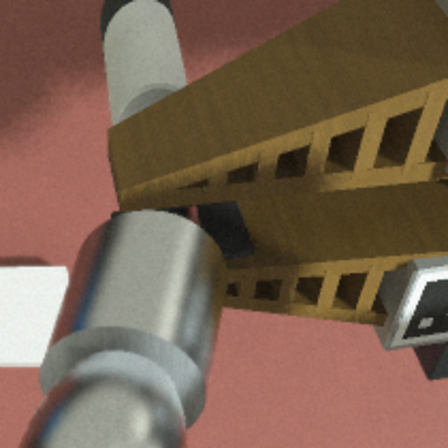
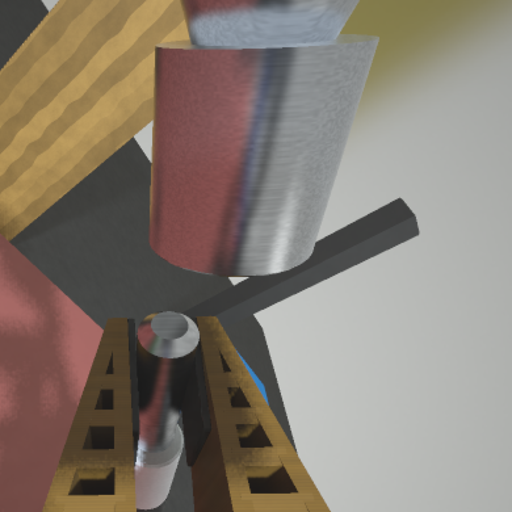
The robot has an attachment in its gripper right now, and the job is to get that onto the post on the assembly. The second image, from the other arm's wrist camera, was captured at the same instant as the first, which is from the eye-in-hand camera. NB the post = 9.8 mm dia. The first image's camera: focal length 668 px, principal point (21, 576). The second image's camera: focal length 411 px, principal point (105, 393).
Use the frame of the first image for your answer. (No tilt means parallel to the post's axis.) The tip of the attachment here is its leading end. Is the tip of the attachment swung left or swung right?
It's swung right.
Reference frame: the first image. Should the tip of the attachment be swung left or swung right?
It should be swung left.
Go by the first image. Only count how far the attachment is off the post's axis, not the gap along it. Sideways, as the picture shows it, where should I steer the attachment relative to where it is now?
Further right
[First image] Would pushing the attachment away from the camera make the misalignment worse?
No
